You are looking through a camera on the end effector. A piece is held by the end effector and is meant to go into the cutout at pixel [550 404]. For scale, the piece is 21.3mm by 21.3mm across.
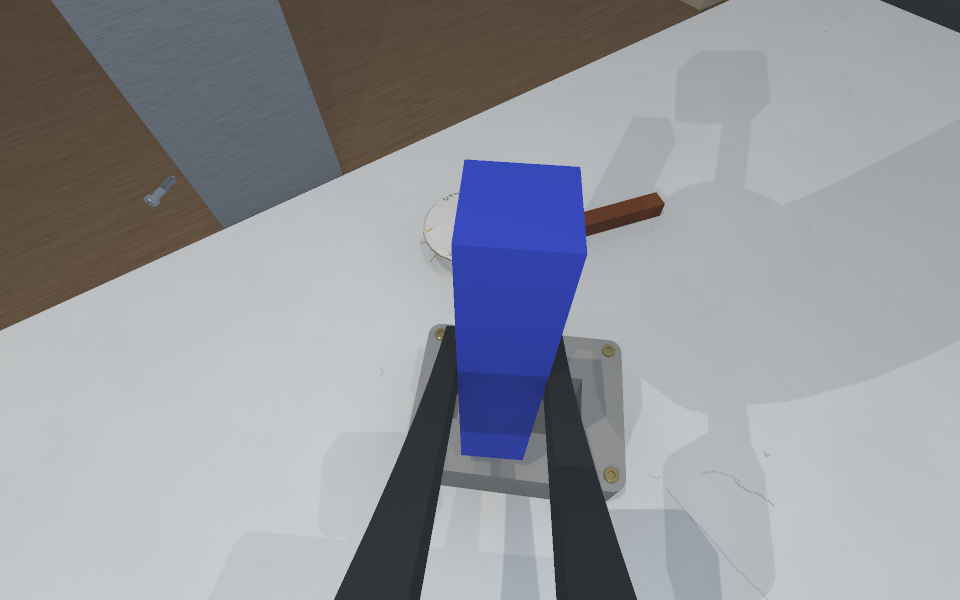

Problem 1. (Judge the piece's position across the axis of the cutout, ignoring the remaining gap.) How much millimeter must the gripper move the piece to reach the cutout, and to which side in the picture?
19.7 mm to the right
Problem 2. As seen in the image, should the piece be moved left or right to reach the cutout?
Right
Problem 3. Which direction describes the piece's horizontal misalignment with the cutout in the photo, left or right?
Left
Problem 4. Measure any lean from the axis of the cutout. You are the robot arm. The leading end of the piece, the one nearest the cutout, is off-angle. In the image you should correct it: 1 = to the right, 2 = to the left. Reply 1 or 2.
1
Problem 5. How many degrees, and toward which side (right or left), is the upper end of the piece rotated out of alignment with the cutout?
2.1° to the right
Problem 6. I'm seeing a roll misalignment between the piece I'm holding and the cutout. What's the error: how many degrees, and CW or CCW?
2.9° CCW
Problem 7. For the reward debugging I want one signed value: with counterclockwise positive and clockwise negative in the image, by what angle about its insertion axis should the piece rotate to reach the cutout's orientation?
-2.9°
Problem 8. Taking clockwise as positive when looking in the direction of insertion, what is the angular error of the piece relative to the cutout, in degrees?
-2.9°
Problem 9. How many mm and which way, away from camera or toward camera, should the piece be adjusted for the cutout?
17.1 mm away from the camera.
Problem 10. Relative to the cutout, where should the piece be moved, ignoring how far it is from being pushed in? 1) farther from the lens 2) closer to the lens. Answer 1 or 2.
1
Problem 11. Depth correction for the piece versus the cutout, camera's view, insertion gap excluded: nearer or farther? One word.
farther
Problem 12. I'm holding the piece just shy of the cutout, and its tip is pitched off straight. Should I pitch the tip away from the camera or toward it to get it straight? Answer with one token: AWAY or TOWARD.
AWAY
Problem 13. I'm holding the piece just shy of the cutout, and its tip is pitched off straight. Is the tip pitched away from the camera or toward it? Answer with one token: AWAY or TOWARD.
TOWARD
